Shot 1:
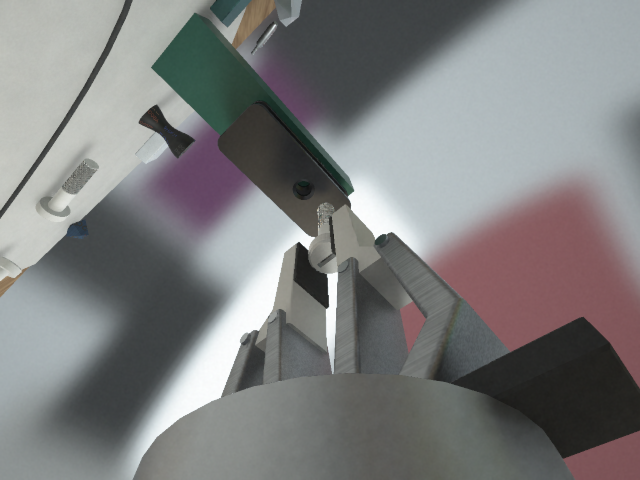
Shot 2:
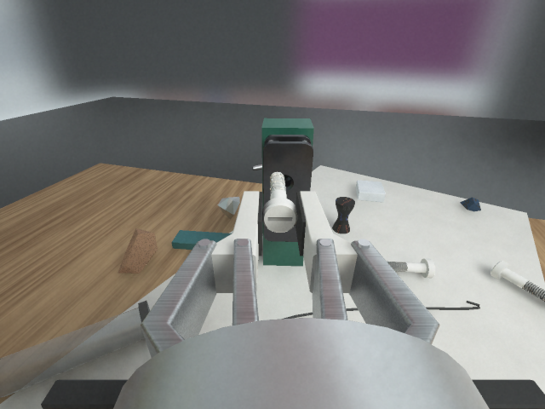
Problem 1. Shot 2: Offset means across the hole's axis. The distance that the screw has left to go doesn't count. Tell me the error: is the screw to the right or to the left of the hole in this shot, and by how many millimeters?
To the left, 5.5 millimeters
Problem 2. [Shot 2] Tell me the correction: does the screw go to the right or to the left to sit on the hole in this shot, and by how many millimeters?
To the right, 5.5 millimeters
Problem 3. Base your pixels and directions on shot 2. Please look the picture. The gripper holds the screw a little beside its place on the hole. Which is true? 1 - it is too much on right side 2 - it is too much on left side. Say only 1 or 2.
2
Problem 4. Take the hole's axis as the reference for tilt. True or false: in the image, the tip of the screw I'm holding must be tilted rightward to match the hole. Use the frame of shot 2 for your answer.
True
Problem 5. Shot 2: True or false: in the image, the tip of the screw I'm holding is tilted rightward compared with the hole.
False
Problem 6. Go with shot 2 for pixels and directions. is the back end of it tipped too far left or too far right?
right
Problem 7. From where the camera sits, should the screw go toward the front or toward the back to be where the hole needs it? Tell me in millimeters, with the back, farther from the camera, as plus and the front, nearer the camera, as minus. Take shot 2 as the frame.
+13.1 mm
